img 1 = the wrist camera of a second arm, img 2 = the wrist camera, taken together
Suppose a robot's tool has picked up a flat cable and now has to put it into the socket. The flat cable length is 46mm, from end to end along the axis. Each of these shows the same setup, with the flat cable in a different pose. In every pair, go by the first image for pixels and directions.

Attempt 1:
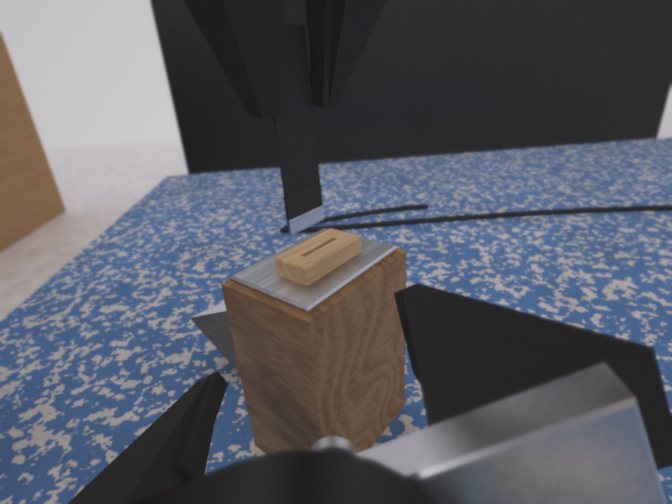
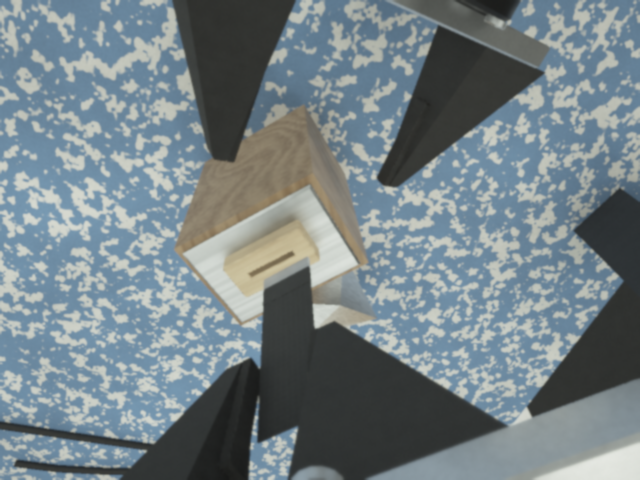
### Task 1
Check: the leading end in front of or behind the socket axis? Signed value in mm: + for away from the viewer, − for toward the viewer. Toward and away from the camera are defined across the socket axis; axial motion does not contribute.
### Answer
-5.0
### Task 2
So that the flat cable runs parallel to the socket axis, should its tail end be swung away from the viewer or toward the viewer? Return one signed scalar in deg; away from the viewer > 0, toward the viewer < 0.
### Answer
-2
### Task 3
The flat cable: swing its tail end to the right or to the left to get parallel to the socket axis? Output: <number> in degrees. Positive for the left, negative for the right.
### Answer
-1
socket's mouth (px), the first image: [319, 246]
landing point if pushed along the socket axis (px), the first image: [309, 254]

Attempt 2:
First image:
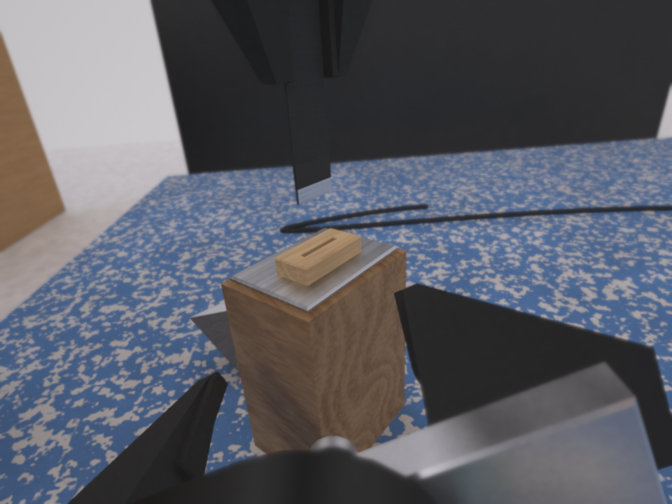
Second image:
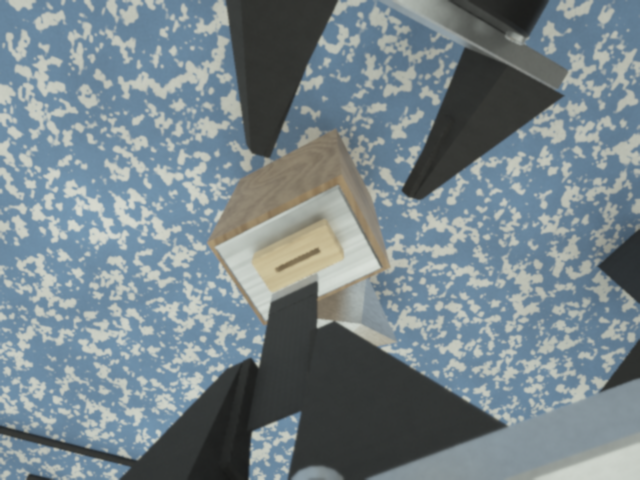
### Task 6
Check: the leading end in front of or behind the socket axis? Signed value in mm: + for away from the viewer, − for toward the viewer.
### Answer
0.0
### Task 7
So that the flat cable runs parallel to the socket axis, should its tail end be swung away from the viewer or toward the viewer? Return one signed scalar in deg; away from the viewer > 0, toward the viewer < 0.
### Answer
0
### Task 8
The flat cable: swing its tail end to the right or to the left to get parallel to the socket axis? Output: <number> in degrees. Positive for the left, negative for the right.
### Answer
0
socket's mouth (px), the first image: [319, 246]
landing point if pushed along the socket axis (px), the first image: [319, 246]

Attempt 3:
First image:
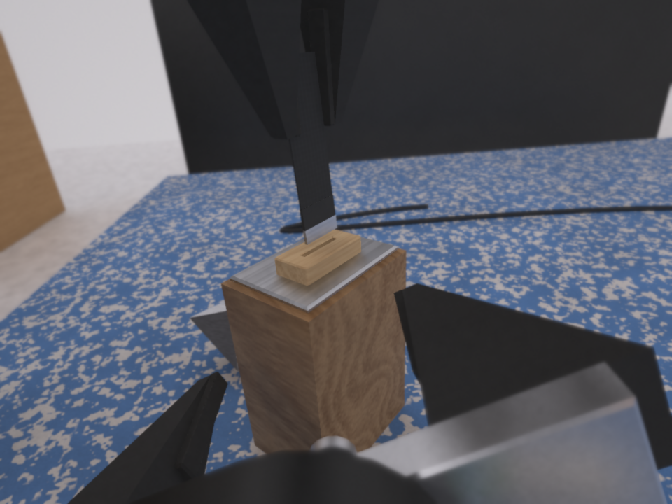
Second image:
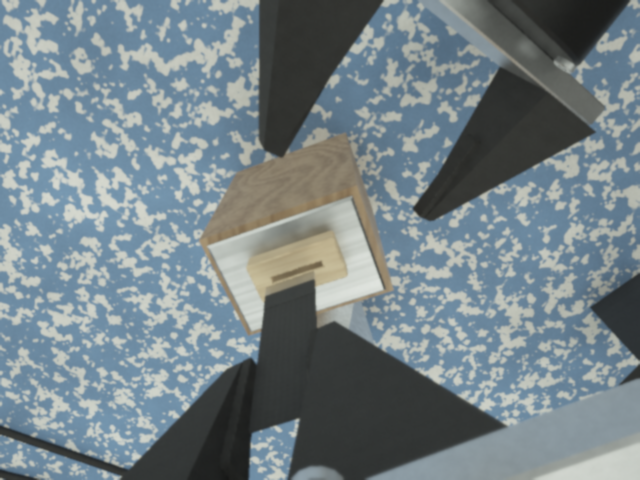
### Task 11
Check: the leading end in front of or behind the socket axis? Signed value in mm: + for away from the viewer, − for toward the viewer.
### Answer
1.7
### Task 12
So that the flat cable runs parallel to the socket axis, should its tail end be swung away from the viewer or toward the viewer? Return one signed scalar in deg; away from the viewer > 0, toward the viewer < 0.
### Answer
-1
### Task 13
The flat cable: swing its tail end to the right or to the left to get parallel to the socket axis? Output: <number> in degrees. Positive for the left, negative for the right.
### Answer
-3
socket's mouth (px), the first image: [319, 246]
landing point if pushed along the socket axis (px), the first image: [322, 243]

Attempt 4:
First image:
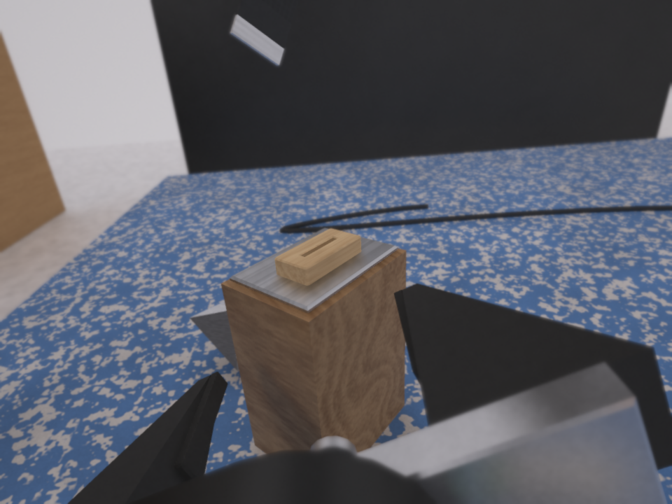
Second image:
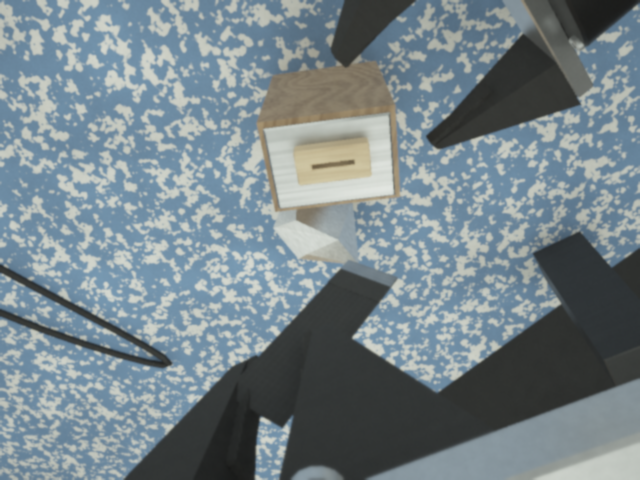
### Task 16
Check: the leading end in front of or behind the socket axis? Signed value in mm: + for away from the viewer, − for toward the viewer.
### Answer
-0.3
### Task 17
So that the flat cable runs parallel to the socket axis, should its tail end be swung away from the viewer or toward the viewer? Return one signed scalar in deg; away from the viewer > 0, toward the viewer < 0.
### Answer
-23
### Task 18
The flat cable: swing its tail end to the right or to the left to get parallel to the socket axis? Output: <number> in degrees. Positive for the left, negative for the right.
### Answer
23
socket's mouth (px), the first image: [319, 246]
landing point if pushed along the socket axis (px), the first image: [282, 250]
